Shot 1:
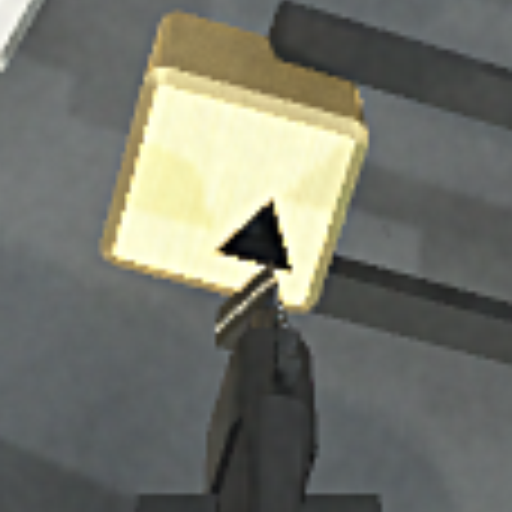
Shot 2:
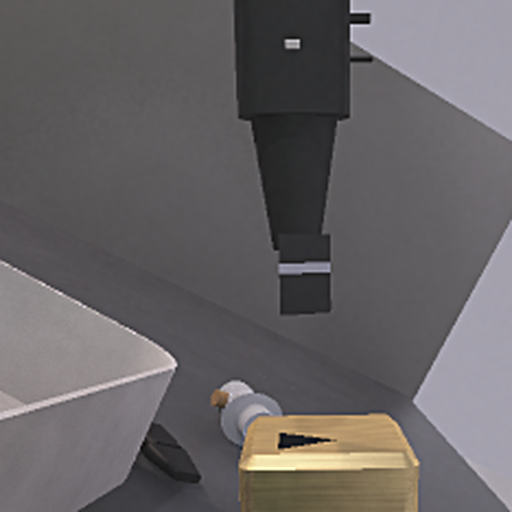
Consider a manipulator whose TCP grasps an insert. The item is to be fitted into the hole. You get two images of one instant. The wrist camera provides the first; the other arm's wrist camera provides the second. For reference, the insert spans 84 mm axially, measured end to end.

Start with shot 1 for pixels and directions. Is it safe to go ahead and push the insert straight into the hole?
Yes. It's lined up and straight, so guide it straight in.

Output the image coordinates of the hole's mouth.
(259, 241)

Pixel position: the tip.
(259, 297)

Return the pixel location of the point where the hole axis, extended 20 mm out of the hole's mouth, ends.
(259, 283)

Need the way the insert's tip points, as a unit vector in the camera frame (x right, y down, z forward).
[0.00, -0.38, 0.92]

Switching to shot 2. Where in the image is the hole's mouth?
(298, 440)

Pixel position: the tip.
(297, 313)

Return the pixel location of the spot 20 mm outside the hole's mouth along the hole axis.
(296, 345)

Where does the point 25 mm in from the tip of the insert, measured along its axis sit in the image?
(295, 180)

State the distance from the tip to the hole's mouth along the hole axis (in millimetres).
26.5 mm

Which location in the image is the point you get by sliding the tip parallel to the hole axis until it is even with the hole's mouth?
(299, 440)

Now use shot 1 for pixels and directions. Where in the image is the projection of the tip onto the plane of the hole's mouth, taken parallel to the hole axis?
(259, 239)
